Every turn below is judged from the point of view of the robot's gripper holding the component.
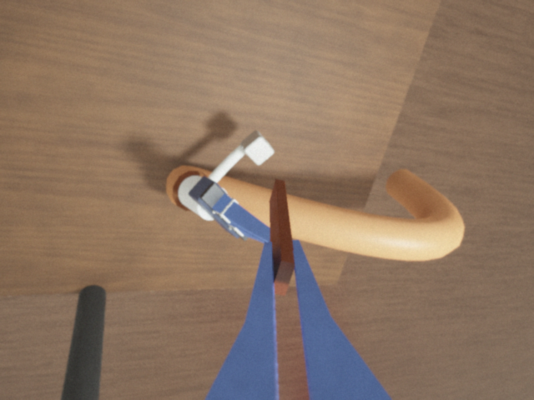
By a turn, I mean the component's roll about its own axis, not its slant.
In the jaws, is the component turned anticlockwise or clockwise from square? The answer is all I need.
clockwise
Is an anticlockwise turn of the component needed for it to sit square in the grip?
yes
